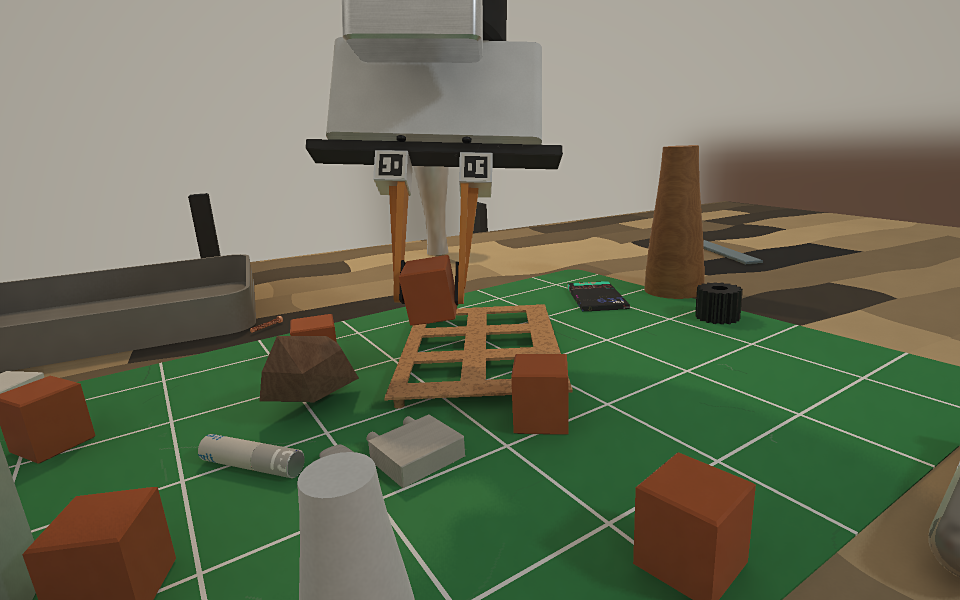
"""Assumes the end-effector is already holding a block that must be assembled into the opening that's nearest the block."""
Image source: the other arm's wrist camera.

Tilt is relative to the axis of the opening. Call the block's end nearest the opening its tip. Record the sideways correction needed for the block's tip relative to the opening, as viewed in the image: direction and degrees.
Left, 7°

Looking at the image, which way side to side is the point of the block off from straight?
Right

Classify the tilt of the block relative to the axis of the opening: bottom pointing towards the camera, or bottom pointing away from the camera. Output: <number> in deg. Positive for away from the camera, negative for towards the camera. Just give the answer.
4

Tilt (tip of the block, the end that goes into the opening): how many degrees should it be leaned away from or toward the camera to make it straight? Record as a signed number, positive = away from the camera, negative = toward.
-4°

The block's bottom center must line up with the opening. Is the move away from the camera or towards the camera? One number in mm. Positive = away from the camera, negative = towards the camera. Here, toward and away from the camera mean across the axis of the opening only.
-12.1

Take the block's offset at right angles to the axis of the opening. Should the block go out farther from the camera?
No

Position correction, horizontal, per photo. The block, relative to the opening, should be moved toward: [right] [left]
Left

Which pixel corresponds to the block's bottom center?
x=435, y=314

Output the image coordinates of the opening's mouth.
x=435, y=370

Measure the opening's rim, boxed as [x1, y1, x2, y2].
[406, 359, 462, 383]

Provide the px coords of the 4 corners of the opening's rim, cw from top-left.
x=413, y=361, x=462, y=359, x=460, y=380, x=406, y=383

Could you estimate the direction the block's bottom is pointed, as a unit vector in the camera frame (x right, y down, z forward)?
[0.17, 0.92, 0.35]

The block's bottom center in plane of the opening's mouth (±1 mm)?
No

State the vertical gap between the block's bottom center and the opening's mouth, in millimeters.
26.1

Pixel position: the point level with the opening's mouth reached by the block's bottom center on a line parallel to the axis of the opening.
x=439, y=360
